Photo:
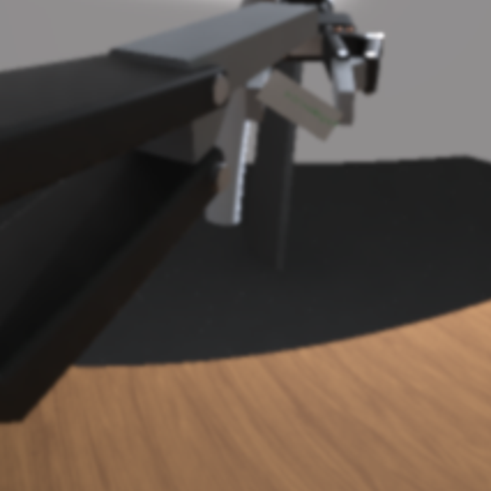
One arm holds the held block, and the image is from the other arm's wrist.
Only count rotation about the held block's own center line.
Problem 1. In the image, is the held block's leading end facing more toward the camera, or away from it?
Toward

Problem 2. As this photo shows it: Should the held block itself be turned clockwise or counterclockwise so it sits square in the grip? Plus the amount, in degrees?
31.2° counterclockwise

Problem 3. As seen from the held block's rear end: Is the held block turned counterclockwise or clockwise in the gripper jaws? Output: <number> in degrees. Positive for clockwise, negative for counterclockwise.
-31.2

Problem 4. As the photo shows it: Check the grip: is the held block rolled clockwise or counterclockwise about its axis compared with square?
Clockwise
